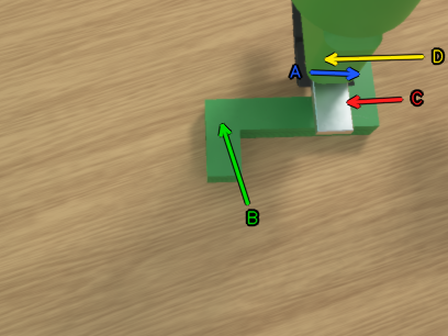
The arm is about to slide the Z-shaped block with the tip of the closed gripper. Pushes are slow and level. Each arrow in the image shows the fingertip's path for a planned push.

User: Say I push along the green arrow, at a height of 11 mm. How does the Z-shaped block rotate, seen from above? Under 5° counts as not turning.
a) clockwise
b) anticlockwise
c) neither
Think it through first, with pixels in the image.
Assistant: The push goes from (247, 203) to (222, 125).
In the image, it goes mostly up.
The center of mass is at (288, 117).
The push's line passes left of the center of mass.
Pushing up, left of the center of mass, turns it clockwise.
Answer: a
